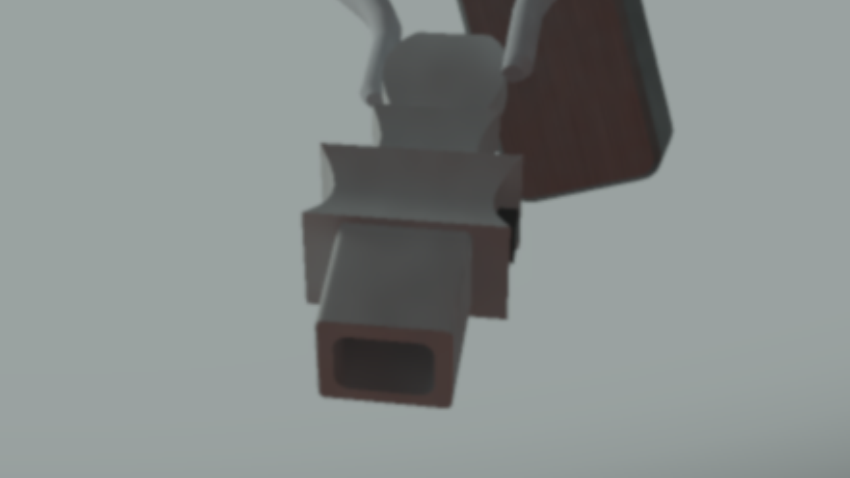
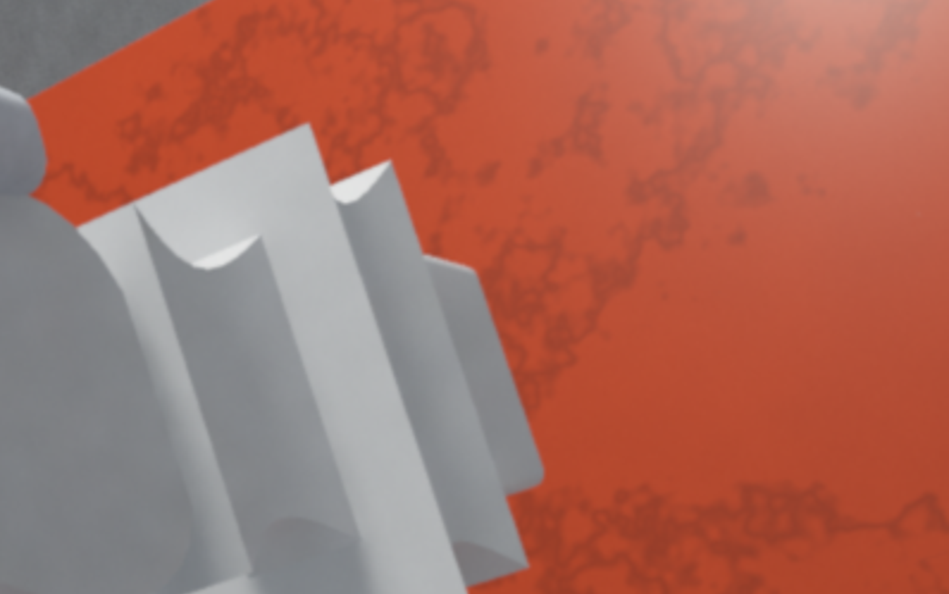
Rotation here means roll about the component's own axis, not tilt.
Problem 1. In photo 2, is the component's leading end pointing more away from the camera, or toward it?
Away
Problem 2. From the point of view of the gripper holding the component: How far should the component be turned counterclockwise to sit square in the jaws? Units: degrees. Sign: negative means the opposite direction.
-17.9
